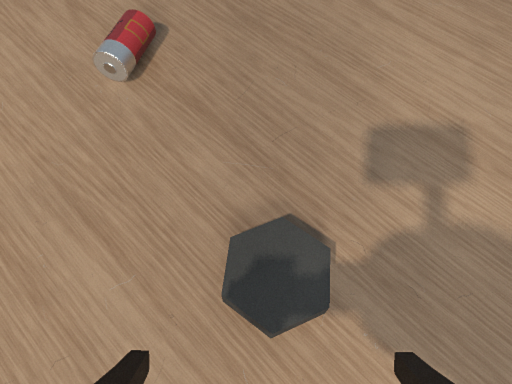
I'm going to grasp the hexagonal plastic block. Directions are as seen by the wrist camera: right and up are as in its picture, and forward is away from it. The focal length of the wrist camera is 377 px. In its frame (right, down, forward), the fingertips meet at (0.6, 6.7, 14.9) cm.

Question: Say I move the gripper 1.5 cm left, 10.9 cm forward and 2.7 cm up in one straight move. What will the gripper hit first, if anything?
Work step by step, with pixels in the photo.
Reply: Path of the gripper's tip: (272, 360) to (243, 250)
Height above the table: 9.0 cm to 0.9 cm
After 9.8 cm, a finger hits the hexagonal plastic block at (328, 265).
Answer: The hexagonal plastic block

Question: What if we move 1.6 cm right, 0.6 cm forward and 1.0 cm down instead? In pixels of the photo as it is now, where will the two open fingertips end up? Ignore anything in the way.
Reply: (193, 378) and (428, 379)

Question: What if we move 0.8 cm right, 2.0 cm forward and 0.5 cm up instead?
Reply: (180, 327) and (396, 329)

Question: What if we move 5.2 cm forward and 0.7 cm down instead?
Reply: (176, 330) and (358, 331)

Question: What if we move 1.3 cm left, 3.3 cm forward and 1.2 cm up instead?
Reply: (141, 304) and (342, 306)

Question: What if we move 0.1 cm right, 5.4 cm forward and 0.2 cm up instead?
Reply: (180, 311) and (360, 313)
